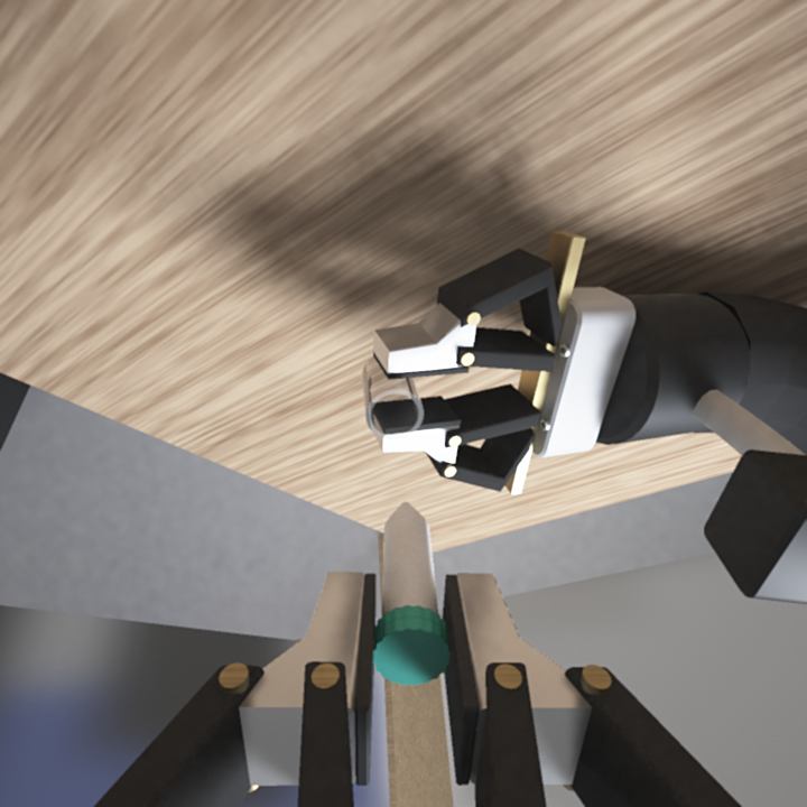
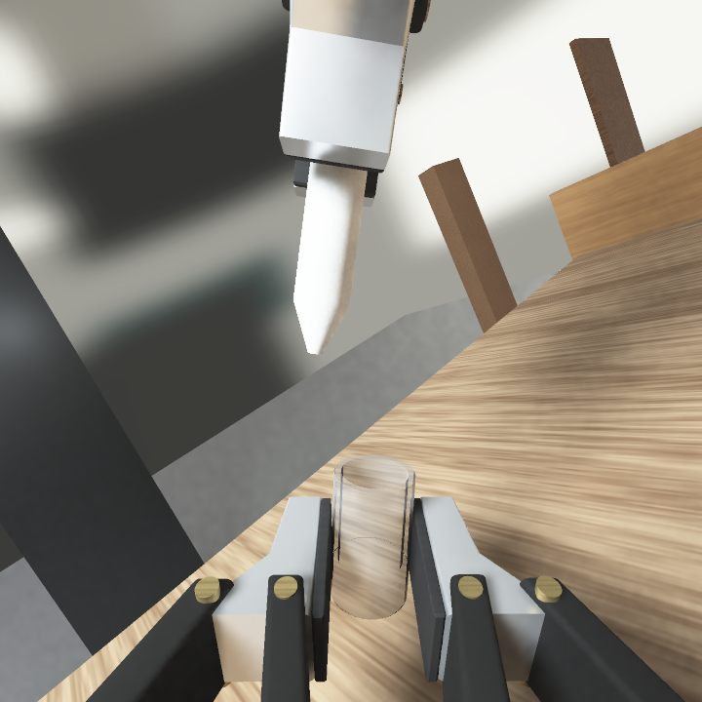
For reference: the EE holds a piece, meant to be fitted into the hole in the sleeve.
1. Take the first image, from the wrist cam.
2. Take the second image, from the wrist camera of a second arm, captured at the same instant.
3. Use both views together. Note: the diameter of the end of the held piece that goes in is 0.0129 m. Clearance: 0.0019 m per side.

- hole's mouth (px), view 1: (394, 415)
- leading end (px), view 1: (405, 506)
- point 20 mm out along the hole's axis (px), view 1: (401, 446)
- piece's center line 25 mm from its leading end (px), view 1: (407, 561)
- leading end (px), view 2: (314, 353)
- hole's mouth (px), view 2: (374, 471)
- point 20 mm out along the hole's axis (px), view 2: (379, 394)
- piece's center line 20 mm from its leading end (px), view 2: (326, 266)
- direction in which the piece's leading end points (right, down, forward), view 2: [-0.13, 0.99, 0.08]
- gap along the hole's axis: 29.5 mm
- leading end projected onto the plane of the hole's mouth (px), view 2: (311, 471)
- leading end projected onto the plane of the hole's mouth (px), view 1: (395, 452)
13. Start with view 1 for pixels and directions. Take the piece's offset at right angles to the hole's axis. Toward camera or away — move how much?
15.4 mm toward the camera.
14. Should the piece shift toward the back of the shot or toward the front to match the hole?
Toward the front
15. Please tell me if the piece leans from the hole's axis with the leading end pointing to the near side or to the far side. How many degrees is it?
far side, 7°
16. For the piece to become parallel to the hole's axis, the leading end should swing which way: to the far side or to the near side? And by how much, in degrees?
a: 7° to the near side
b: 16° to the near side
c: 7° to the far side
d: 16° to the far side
a
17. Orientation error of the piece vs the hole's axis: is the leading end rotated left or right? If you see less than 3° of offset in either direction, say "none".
right
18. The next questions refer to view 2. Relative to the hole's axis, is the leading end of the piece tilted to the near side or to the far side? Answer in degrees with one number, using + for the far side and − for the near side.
-6
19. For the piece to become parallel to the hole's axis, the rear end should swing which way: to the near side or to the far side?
near side
